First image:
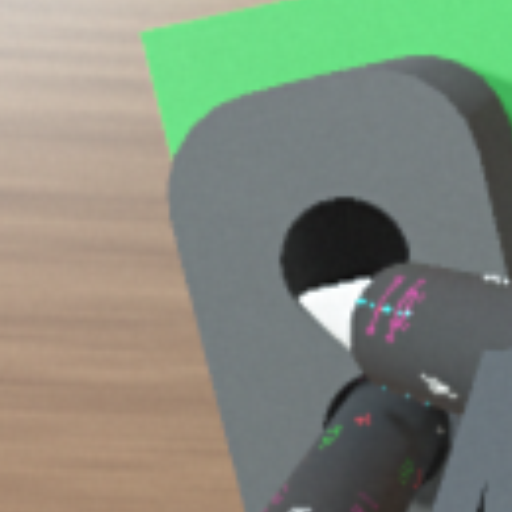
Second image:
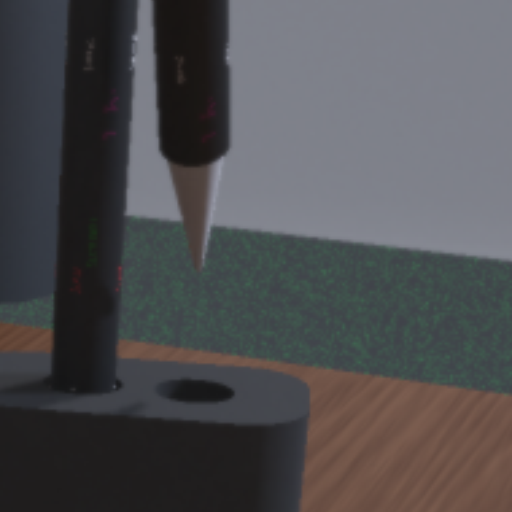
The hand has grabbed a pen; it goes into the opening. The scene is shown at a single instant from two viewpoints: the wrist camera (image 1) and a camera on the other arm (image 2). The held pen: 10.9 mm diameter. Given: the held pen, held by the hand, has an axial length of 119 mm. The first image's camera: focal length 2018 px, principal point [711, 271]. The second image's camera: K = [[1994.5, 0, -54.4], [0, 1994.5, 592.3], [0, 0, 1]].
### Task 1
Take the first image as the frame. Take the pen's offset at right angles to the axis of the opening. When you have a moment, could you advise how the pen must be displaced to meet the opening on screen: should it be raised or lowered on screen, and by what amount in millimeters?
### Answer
Raised, 0.9 mm
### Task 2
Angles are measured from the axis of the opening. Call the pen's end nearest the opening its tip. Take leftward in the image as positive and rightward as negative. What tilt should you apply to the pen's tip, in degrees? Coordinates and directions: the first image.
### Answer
-29.0°
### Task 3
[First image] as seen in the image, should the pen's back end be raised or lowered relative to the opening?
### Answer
it should be lowered.
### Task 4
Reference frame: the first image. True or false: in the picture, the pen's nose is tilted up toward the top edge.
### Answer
False
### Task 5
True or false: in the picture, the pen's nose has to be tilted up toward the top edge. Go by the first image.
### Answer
True
